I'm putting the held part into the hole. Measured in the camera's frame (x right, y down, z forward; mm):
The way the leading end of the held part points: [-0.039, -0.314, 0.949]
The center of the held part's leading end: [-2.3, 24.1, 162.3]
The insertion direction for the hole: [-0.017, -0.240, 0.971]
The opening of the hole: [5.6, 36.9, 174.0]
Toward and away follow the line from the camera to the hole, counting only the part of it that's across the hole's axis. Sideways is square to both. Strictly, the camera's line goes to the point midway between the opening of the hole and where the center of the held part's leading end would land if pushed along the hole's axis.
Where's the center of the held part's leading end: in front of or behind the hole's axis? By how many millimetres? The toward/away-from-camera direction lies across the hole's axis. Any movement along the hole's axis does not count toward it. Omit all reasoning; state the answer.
in front, 15.7 mm
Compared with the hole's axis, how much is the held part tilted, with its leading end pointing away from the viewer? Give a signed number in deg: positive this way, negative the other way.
-4
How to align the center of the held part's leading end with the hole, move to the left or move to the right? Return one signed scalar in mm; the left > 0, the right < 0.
-7.1
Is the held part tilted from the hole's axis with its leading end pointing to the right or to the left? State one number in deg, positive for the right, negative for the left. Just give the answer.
-1
